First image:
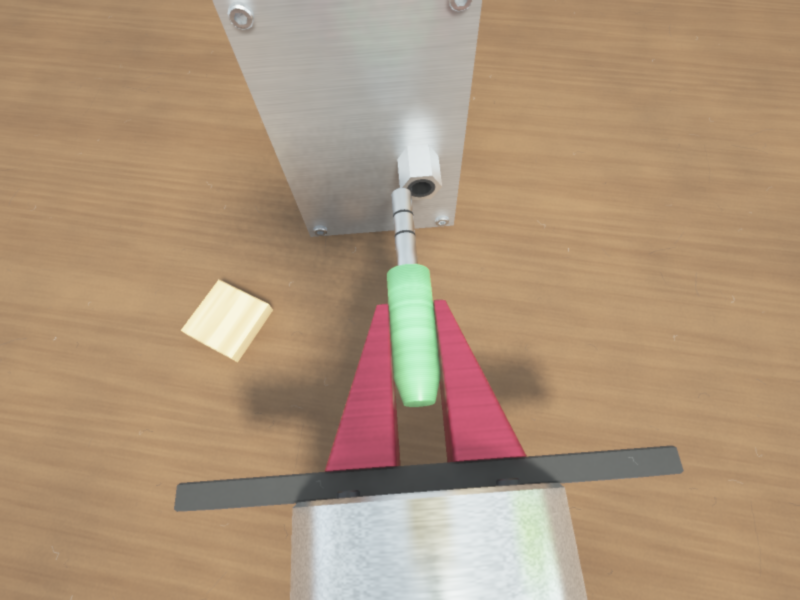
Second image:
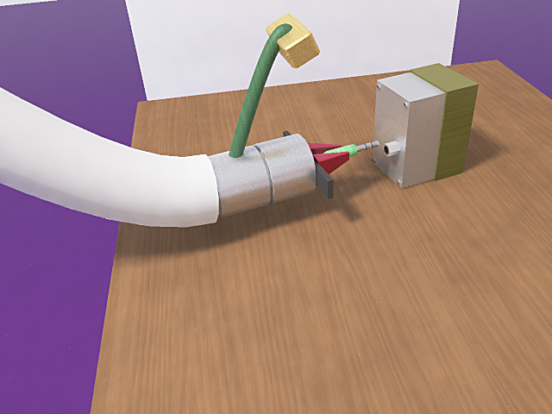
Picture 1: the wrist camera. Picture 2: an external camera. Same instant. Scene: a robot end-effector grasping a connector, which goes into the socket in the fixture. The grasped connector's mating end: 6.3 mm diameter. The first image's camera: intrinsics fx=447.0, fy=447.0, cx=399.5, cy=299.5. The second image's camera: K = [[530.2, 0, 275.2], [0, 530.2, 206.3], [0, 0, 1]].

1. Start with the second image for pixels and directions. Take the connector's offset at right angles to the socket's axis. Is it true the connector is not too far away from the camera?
No
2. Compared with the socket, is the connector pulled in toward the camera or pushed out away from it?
Pushed out
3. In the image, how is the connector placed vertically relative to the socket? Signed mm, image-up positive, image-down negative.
+9.4 mm
